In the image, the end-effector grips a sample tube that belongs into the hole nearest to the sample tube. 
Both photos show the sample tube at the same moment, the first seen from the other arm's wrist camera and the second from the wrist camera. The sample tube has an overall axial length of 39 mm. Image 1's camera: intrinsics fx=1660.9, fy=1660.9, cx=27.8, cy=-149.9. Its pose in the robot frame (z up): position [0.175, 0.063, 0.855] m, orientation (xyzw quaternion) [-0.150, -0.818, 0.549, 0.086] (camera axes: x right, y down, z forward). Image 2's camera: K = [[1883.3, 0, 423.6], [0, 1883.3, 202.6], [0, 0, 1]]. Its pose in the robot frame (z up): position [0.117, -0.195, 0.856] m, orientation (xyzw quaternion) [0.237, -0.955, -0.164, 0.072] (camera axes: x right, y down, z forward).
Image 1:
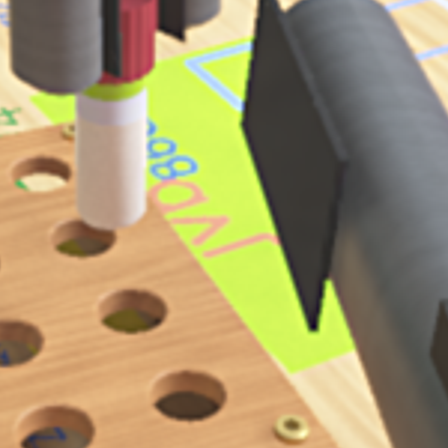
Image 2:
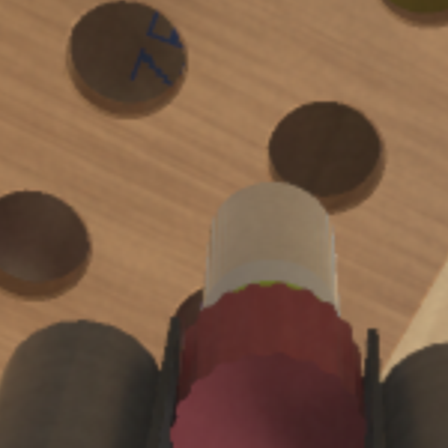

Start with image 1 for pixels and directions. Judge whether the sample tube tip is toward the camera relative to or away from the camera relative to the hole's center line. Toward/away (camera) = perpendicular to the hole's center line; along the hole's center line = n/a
Toward

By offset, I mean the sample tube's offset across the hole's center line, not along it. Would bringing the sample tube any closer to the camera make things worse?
Yes

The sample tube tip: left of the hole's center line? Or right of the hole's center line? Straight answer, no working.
Left

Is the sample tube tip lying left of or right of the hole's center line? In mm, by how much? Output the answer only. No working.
Left, 3.3 mm
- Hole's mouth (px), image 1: (131, 309)
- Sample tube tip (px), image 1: (110, 211)
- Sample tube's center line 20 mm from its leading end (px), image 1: (110, 100)
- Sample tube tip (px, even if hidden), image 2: (271, 236)
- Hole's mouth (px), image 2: (324, 157)
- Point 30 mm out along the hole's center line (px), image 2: (328, 274)
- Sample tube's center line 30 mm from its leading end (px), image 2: (269, 387)
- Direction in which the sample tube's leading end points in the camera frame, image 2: [-0.07, -0.35, 0.93]
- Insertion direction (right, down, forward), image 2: [-0.06, -0.35, 0.94]
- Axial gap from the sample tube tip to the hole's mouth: 21.7 mm
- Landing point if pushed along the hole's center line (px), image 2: (275, 155)
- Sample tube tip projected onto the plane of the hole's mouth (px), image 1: (111, 324)
